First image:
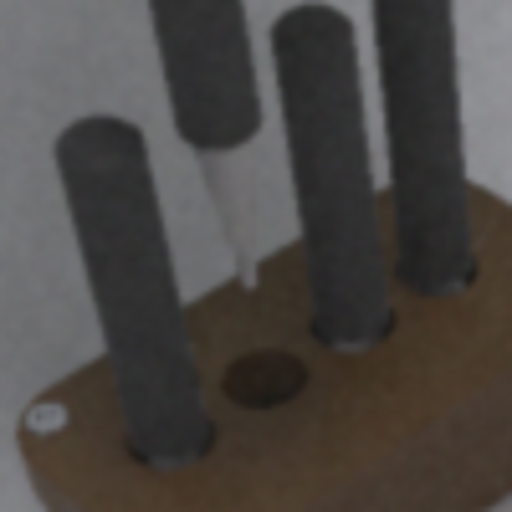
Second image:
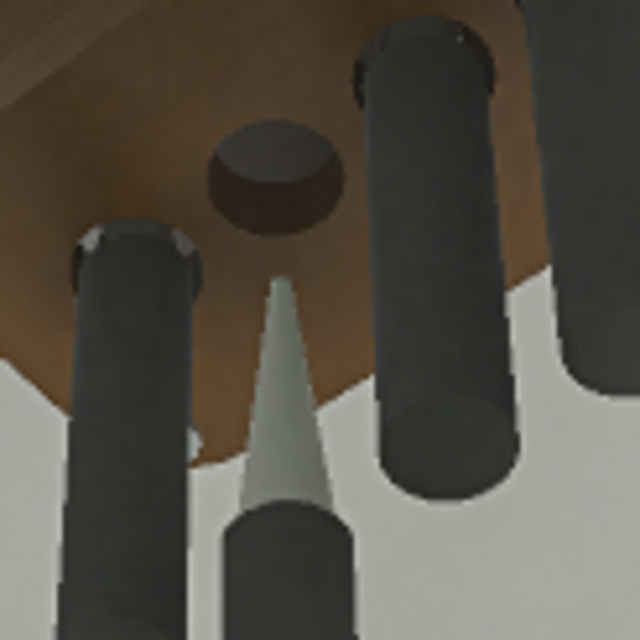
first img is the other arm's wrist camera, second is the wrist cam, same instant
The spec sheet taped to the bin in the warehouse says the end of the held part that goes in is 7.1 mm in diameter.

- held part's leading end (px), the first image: [250, 283]
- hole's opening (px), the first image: [264, 378]
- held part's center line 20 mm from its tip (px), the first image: [224, 150]
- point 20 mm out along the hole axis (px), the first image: [238, 244]
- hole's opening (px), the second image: [275, 179]
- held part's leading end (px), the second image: [281, 284]
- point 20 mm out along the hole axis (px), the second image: [276, 350]
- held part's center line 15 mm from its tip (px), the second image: [284, 442]
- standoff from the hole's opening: 0.0137 m
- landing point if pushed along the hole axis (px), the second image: [279, 169]
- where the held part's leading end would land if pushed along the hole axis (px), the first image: [267, 373]
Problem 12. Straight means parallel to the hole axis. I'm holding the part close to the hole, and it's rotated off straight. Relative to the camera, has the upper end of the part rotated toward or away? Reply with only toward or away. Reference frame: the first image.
toward
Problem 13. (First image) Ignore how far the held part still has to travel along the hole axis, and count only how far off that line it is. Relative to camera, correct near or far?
Near
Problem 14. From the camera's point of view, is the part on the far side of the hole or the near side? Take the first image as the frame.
The far side
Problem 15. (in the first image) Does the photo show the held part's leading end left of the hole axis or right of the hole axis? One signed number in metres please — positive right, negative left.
+0.0004
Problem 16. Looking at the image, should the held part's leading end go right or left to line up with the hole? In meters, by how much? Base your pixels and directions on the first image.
left, 0.0004 m
